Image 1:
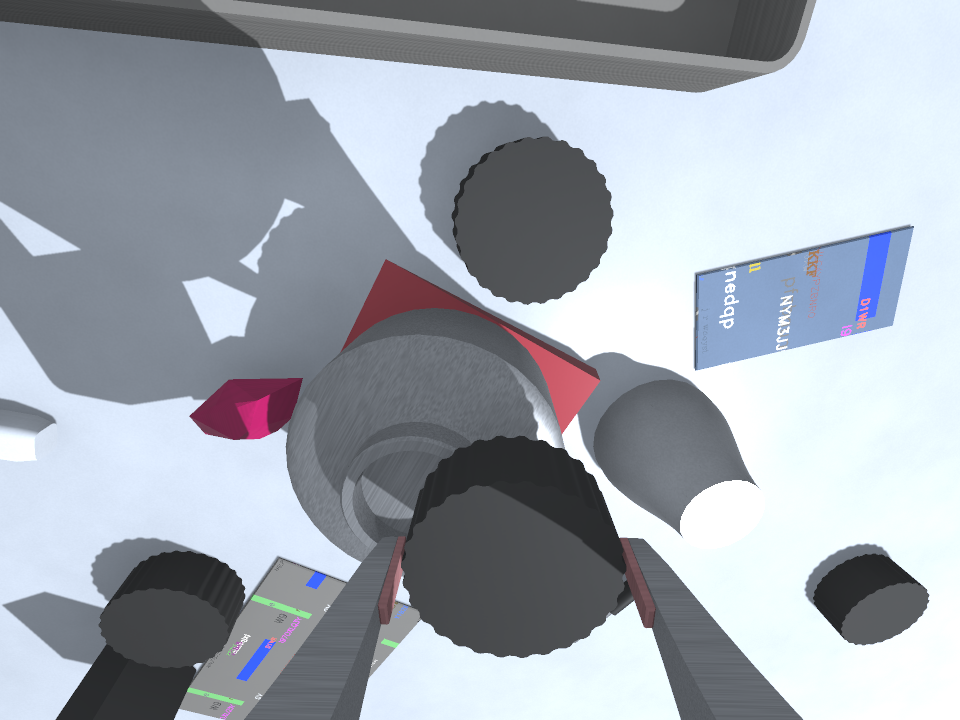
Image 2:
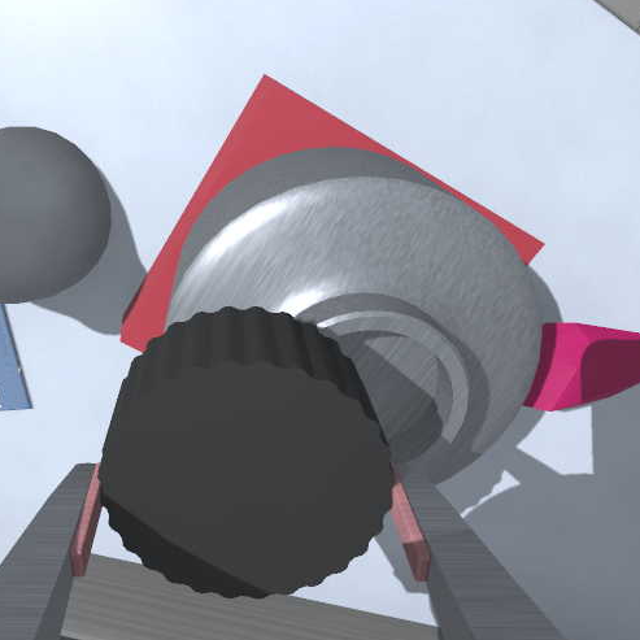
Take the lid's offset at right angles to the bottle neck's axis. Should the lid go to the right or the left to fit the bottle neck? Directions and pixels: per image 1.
It should go to the left.

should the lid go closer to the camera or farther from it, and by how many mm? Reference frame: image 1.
farther from the camera, 3 mm

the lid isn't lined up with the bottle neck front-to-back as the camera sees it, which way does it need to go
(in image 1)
back, away from the camera

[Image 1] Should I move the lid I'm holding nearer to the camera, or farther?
I should move it farther.
